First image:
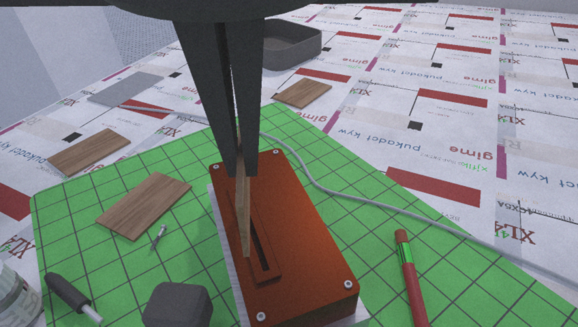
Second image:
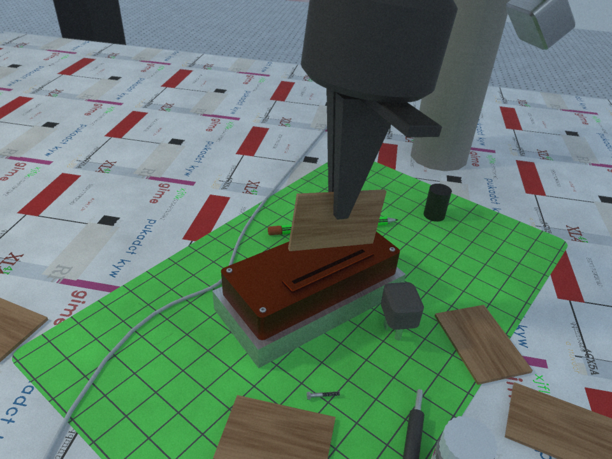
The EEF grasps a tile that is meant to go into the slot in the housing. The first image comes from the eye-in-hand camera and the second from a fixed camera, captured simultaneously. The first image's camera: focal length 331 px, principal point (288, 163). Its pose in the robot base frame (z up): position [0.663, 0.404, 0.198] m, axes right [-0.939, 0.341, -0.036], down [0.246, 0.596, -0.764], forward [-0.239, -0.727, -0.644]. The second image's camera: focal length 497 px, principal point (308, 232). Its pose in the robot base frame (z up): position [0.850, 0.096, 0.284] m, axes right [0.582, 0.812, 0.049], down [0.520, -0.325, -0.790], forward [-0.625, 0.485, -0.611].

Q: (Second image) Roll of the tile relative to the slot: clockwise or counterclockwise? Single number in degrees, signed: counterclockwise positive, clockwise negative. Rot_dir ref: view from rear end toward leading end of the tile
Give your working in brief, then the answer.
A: Across its leading end, its midline runs from (288, 250) to (371, 242)
Matched to the slot, that would run from (294, 257) to (365, 236)
So it's rolled about 15° clockwise
So: -15
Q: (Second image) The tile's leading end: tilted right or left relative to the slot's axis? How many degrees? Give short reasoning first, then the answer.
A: Leading end at (331, 246)
20 mm back along its center line: (336, 222)
If it were straight, that would be at (334, 223)
The difference has a component of 2.7 px right
At about 1.47 px/mm, that's 2.7 / 1.47 = 1.8 mm
Its rear end leans asin(1.8 / 20) = 5° that way, so its leading end points left
So: 5 degrees left
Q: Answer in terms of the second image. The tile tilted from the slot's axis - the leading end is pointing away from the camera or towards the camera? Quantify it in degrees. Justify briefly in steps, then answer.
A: If it were straight, the tile would be seen about 51° from end-on
It's seen about 57° from end-on
Its rear end leans 57 - 51 = 6° away from the camera, so its leading end points towards the camera
So: 6 degrees towards
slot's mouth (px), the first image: (250, 224)
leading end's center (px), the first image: (247, 203)
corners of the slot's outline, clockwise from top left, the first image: (235, 189), (240, 188), (270, 269), (263, 271)
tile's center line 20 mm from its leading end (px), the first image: (244, 180)
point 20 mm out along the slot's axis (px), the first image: (246, 201)
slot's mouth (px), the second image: (329, 265)
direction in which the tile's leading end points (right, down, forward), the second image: [-0.15, 0.83, 0.53]
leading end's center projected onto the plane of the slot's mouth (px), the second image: (329, 265)
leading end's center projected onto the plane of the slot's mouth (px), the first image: (250, 224)
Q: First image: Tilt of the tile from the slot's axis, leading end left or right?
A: left
